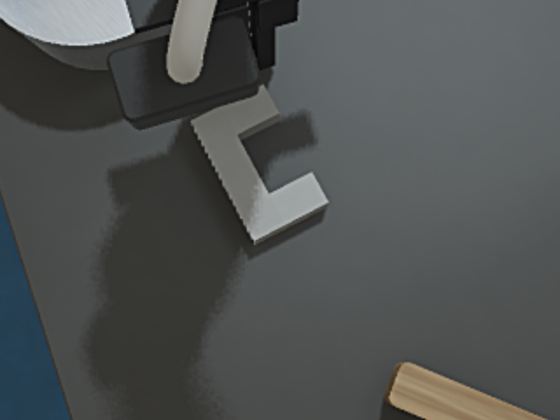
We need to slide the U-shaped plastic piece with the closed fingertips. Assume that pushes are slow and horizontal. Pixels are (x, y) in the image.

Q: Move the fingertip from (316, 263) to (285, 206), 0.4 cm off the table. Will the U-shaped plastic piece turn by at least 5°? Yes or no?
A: No
